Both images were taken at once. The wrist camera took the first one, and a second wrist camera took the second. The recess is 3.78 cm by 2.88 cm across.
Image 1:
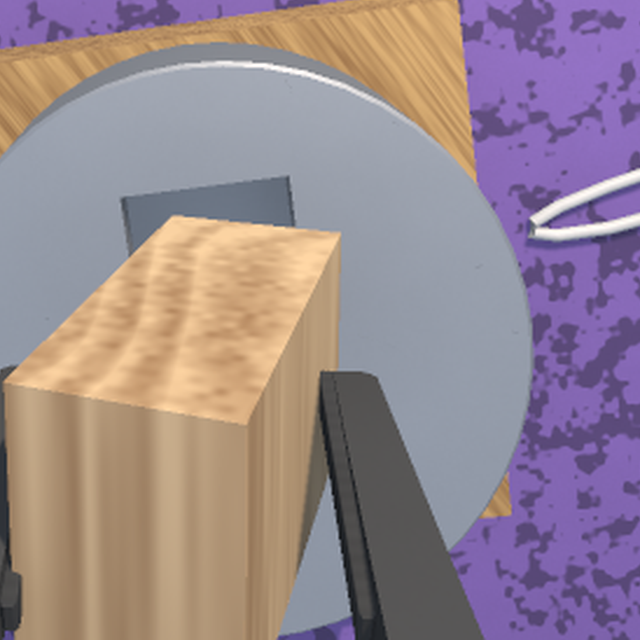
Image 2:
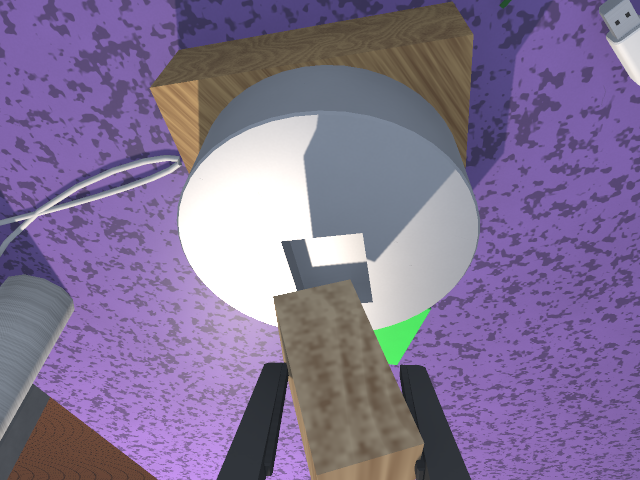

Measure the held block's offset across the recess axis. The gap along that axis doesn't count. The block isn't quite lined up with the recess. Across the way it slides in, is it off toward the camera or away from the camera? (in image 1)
toward
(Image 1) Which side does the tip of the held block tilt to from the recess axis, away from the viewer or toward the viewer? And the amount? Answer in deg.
1° toward
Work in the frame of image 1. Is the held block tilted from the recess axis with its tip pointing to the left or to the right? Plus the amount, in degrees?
18° right
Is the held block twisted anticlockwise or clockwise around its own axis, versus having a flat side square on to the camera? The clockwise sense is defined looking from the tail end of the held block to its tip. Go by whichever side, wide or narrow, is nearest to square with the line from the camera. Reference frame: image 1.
Anticlockwise
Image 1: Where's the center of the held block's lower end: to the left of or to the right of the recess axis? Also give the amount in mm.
4.7 mm right
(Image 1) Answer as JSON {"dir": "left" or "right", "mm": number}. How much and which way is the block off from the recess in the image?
{"dir": "right", "mm": 4.7}
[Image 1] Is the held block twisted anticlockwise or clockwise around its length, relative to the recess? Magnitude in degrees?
8° clockwise
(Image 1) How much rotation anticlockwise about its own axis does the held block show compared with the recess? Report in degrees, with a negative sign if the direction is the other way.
-8
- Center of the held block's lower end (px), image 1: (253, 332)
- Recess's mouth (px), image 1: (218, 293)
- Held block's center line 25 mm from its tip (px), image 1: (206, 413)
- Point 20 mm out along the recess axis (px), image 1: (222, 338)
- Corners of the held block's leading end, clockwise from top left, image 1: (172, 215), (341, 232), (336, 452), (174, 423)
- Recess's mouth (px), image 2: (329, 273)
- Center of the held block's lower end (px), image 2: (314, 322)
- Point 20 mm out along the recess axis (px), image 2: (328, 317)
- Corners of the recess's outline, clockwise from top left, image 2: (280, 241), (362, 233), (372, 302), (302, 307)
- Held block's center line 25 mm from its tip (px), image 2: (335, 385)
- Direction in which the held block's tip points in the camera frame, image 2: [-0.25, -0.61, 0.75]
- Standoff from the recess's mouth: 21.2 mm
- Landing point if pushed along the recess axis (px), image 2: (317, 276)
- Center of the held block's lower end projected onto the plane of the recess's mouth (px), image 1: (245, 285)
